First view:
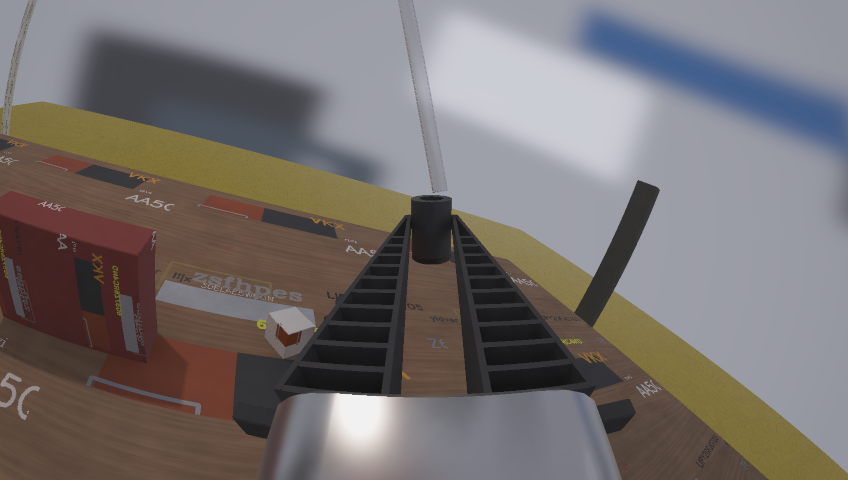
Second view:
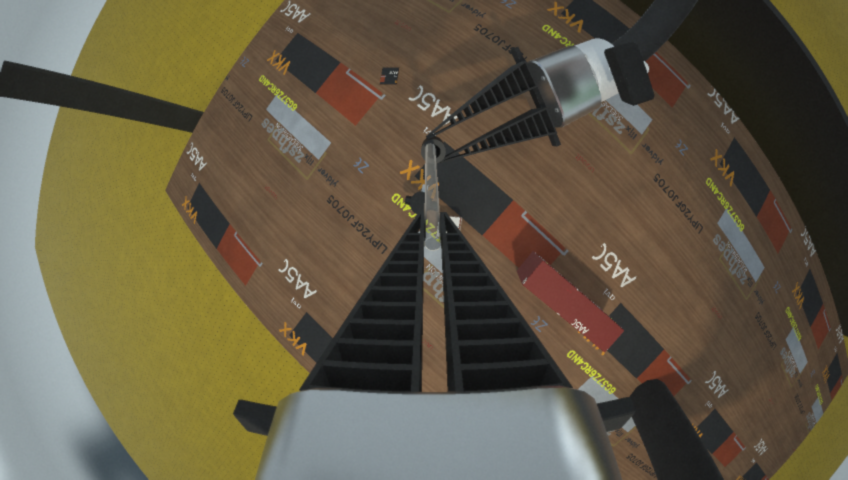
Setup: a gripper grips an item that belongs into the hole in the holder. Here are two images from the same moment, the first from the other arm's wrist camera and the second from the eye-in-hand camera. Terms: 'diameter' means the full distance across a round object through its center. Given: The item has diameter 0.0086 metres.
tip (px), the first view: [440, 191]
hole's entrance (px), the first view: [431, 198]
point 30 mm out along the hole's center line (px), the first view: [431, 142]
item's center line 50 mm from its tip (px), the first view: [424, 101]
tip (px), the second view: [430, 147]
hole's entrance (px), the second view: [433, 151]
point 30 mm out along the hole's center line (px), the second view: [433, 156]
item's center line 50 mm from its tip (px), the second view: [430, 169]
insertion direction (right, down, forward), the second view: [0.00, -0.37, 0.93]
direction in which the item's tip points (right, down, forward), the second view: [-0.01, -0.54, 0.84]
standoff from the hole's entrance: 3.8 mm
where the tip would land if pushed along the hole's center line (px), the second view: [430, 147]
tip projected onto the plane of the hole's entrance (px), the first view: [440, 198]
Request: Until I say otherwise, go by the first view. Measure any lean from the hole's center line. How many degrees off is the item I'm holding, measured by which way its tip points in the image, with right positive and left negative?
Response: 10°
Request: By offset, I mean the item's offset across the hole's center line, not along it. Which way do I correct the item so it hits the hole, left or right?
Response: left
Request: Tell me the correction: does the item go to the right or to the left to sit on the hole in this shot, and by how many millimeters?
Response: To the left, 4.8 millimeters
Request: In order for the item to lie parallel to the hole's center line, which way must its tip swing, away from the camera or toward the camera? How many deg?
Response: away, 4°
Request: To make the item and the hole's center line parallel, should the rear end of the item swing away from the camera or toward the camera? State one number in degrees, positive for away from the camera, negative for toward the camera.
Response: -4
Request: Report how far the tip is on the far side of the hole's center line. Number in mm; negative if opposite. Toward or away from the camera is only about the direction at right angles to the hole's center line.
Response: 0.7
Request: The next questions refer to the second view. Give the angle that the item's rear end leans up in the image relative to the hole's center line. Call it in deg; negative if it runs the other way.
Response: -11
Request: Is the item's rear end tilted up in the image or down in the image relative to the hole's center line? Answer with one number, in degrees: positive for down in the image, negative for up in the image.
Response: 11
